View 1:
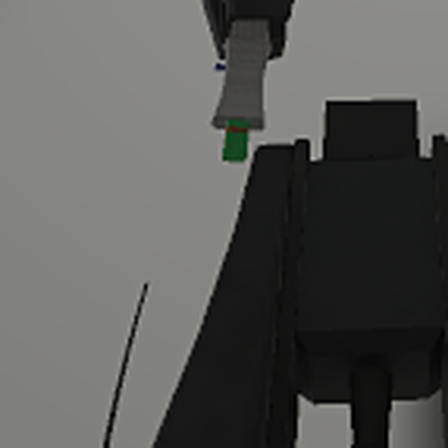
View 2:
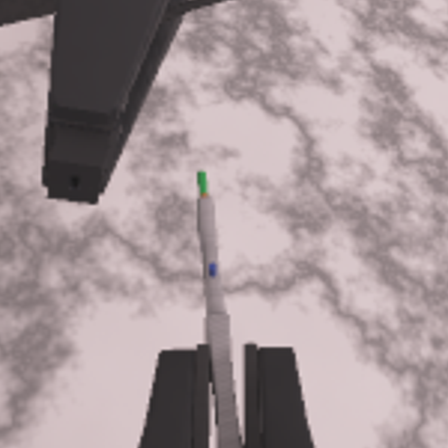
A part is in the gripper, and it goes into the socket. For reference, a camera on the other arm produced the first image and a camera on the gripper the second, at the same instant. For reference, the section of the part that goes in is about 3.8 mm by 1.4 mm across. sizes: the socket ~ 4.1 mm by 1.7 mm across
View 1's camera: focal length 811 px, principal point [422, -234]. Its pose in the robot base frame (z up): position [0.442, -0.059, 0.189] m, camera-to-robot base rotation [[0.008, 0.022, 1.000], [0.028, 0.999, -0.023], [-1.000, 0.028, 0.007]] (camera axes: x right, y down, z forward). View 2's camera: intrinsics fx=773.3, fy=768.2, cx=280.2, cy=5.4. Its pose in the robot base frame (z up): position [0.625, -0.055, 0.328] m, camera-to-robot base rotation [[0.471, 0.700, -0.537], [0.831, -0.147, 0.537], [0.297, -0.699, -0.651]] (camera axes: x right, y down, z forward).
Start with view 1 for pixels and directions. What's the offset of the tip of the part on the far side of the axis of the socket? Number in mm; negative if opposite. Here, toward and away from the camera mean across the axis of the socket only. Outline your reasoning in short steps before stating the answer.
View 1: tip at [234, 158], socket at [371, 124]
View 2: tip at [201, 177], socket at [74, 183]
Let g be the gap along the axis, d the offset away from view 1's camera, and s the offset to the right in view 1
s ≈ -19.3 mm
In view 1 it looks -4.4 mm out along the axis: 0.79 g - 0.6 d - 0.06 s = -4.4
In view 2 it looks 19.7 mm across the axis (right is positive): 0.98 d + 0.17 s = 19.7
Solving: g = 10.8 mm, d = 23.4 mm
=> 23.4
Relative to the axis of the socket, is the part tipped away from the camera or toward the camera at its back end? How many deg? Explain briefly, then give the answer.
Tip at [234, 158]
30 mm back along its center line: [249, 33]
If it were straight, that would be at [257, 15]
The difference has a component of 17.5 px away from the camera
At about 3.8 px/mm, that's 17.5 / 3.8 = 4.6 mm
Its back end leans asin(4.6 / 30) = 9° that way, so its tip points toward the camera
=> 9° away
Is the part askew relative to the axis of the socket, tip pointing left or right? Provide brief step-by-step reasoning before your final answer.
Tip at [234, 158]
30 mm back along its center line: [249, 33]
If it were straight, that would be at [257, 15]
The difference has a component of 7.1 px left
At about 5.31 px/mm, that's 7.1 / 5.31 = 1.3 mm
Its back end leans asin(1.3 / 30) = 2° that way, so its tip points right
=> Right
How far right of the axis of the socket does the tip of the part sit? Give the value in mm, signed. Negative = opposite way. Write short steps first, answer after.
Tip at [234, 158], socket at [371, 124]
Gap along the axis ≈ 10.8 mm
Pushed straight in, it lands at [223, 225]
Its miss has a component of 138.4 px left
Scale that way ≈ 7.17 px/mm
Offset = 138.4 / 7.17 = 19.3 mm
=> -19.3
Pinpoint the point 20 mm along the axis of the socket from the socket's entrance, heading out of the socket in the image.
[371, 13]
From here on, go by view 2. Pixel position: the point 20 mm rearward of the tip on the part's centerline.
[212, 286]
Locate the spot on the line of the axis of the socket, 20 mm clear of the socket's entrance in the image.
[50, 279]
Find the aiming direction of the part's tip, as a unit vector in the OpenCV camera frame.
[-0.16, -0.62, 0.77]
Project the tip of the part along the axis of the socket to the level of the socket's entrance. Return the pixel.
[206, 127]
